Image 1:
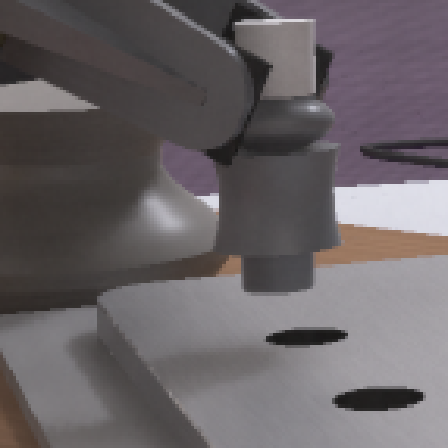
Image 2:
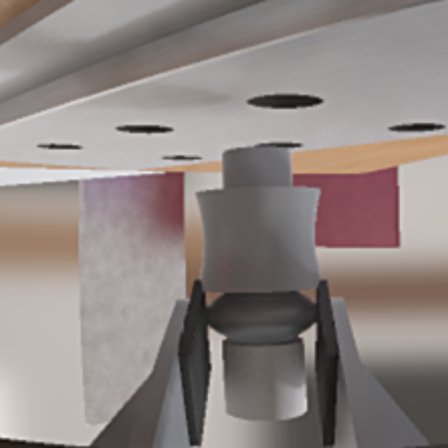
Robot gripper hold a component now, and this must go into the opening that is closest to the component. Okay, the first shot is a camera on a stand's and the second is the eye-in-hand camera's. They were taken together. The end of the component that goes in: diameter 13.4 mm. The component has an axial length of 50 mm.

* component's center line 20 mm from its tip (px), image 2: (259, 256)
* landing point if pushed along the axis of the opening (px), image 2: (256, 99)
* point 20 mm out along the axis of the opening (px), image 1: (306, 230)
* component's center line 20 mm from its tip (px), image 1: (277, 180)
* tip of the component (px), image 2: (256, 151)
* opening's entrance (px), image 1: (306, 336)
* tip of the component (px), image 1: (278, 288)
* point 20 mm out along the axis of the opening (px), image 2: (286, 203)
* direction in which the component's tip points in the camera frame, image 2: [-0.04, -0.99, 0.16]

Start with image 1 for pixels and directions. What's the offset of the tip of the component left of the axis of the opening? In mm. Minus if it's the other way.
+5
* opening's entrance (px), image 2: (285, 101)

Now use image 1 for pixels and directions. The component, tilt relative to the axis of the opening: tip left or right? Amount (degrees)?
1° right

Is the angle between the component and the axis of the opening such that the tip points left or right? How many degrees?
1° right

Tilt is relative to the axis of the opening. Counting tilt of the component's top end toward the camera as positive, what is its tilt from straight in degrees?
-2°

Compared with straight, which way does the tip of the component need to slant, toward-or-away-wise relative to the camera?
Away from the camera

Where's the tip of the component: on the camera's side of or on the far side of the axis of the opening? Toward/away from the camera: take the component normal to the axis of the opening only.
camera's side
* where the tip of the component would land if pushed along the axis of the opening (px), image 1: (279, 342)

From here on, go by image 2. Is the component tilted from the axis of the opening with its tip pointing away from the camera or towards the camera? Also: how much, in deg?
2° away
